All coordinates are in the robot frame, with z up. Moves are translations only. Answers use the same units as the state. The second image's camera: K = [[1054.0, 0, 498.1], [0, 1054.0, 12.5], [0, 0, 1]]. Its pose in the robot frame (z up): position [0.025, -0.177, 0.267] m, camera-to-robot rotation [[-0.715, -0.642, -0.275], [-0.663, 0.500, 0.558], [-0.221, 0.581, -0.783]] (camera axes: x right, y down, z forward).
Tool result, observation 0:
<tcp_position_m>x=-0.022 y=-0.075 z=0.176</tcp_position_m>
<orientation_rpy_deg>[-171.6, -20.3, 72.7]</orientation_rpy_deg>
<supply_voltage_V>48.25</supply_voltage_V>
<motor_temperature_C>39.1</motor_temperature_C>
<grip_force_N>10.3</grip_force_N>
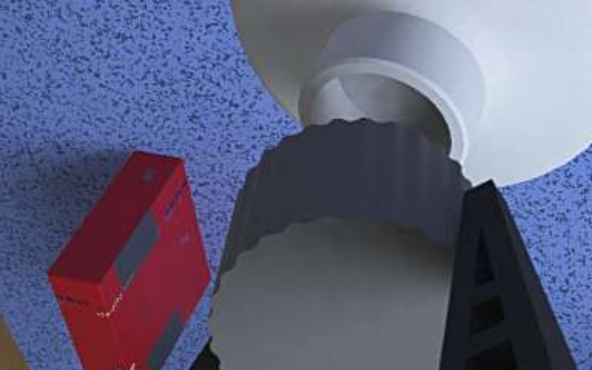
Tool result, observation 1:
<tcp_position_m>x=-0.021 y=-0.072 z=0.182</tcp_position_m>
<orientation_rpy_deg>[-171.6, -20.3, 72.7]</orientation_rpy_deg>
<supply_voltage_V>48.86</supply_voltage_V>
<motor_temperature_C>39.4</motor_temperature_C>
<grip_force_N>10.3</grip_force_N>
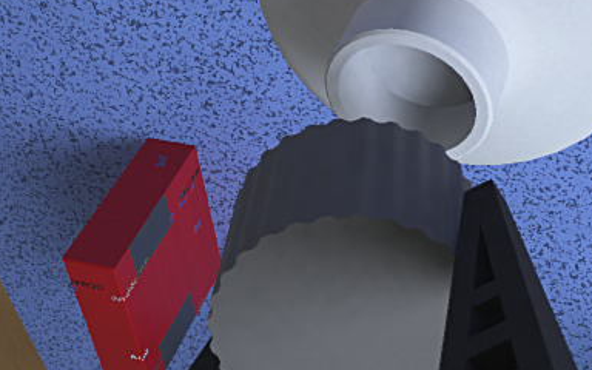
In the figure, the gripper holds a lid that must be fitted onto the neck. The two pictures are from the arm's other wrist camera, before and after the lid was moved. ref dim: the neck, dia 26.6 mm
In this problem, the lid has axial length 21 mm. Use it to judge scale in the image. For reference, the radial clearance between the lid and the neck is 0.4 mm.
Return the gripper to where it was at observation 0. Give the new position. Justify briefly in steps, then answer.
Now at x=-0.021 y=-0.072 z=0.182
Move by x=-0.001 y=-0.003 z=-0.006
x: -0.021 - 0.001 = -0.022
y: -0.072 - 0.003 = -0.075
z: 0.182 - 0.006 = 0.176
=> x=-0.022 y=-0.075 z=0.176
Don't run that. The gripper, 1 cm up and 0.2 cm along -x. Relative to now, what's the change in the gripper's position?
x=-0.002 y=0.000 z=0.010
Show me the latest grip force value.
10.3 N
